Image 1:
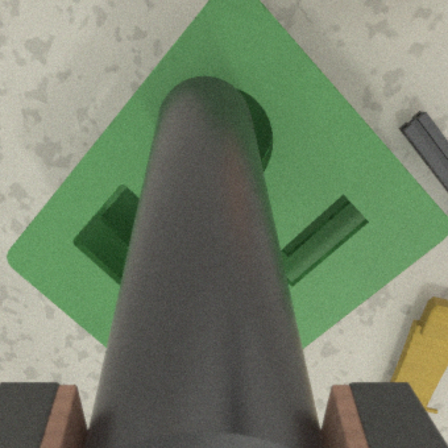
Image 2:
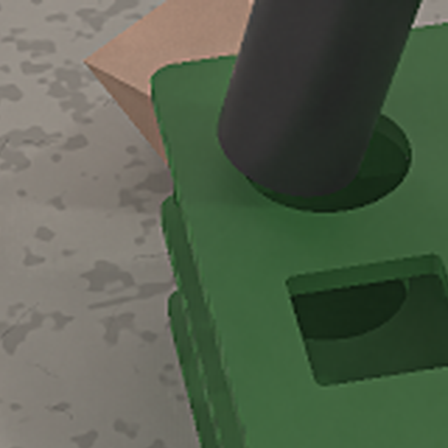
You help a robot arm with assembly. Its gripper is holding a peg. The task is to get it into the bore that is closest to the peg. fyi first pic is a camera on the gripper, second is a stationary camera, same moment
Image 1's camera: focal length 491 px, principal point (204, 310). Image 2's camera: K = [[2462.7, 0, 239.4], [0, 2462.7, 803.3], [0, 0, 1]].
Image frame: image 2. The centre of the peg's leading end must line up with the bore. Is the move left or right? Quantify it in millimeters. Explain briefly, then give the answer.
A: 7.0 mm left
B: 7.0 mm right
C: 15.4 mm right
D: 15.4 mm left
Leading end at (289, 142), bore at (326, 155)
Gap along the axis ≈ 4.1 mm
Pushed straight in, it lands at (290, 159)
Its miss has a component of 36.2 px left
Scale that way ≈ 5.19 px/mm
Offset = 36.2 / 5.19 = 7.0 mm
Final answer: B

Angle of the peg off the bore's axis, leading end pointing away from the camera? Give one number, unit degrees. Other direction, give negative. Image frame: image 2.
+3

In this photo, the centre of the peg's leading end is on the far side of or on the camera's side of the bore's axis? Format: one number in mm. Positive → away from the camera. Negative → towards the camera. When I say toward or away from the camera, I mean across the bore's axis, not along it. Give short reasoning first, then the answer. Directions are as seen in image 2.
Leading end at (289, 142), bore at (326, 155)
Gap along the axis ≈ 4.1 mm
Pushed straight in, it lands at (290, 159)
Its miss has a component of 2.7 px towards the camera
Scale that way ≈ 3.4 px/mm
Offset = 2.7 / 3.4 = 0.8 mm
Final answer: -0.8

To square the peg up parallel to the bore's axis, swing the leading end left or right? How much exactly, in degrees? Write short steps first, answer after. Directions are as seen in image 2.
Leading end at (289, 142)
30 mm back along its center line: (331, 19)
If it were straight, that would be at (286, 9)
The difference has a component of 44.3 px right
At about 5.51 px/mm, that's 44.3 / 5.51 = 8.0 mm
Its tail end leans asin(8.0 / 30) = 15° that way, so its leading end points left
Final answer: 15 degrees right
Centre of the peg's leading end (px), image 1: (204, 126)
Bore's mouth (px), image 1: (220, 143)
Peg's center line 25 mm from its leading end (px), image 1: (204, 159)
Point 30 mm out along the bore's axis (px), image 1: (210, 156)
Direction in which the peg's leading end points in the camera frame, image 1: [0.00, -0.64, 0.77]
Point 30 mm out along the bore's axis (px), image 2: (325, 24)
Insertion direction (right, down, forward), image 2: [0.04, 0.59, 0.81]
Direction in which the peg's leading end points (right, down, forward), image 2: [-0.23, 0.53, 0.82]
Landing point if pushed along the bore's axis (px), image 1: (205, 125)

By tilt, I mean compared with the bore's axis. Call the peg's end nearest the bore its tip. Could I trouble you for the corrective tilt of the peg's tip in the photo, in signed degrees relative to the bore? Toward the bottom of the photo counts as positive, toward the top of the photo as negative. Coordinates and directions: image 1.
+14°

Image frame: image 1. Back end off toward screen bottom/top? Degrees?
Toward screen bottom, 14°
